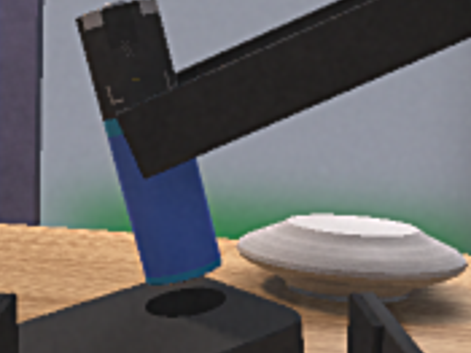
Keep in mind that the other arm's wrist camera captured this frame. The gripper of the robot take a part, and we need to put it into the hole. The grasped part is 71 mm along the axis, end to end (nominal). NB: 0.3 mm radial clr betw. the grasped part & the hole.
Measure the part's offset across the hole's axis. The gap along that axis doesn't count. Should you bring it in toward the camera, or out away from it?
In toward the camera
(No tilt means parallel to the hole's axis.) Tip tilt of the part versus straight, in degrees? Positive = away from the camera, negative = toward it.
-7°
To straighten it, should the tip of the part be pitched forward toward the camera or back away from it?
The tip should be pitched back away from the camera.
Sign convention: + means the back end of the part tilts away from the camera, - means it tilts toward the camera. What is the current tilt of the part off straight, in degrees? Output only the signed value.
+7
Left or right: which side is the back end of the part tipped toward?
Left
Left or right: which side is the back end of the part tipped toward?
Left
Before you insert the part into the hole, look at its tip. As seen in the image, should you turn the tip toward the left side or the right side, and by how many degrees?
The left side, 7 degrees
